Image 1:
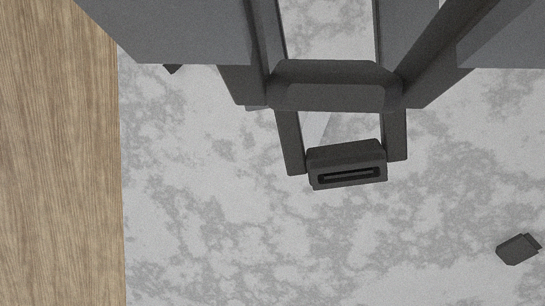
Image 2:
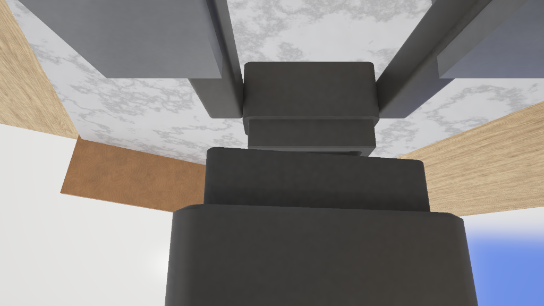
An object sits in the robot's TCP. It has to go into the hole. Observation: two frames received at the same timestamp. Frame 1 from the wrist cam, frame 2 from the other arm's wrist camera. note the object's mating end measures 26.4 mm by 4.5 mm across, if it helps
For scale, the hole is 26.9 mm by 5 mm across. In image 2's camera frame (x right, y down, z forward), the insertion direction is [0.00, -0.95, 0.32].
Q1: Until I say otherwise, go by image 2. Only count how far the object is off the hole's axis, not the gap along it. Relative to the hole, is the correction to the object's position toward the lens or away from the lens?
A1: Away from the lens
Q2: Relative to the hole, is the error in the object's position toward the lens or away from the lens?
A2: Toward the lens
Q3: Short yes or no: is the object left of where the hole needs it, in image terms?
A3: No
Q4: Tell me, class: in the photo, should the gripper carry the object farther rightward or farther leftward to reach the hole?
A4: It should carry it farther leftward.
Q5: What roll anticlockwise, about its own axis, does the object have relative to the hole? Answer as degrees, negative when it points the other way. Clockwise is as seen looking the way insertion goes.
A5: -11.1
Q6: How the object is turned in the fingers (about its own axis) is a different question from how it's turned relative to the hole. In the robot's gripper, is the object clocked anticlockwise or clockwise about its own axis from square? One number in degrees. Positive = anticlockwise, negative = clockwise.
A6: 0.0
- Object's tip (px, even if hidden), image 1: (324, 71)
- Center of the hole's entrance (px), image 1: (348, 175)
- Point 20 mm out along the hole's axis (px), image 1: (354, 197)
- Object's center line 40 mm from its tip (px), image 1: (333, 93)
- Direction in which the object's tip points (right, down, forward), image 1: [0.09, -0.35, 0.93]
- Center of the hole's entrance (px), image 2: (310, 154)
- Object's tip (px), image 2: (317, 158)
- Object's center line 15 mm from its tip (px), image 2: (323, 292)
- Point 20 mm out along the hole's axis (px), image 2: (312, 230)
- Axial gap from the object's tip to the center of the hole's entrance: 1.7 cm
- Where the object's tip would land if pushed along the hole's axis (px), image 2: (312, 41)
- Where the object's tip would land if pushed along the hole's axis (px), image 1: (322, 65)
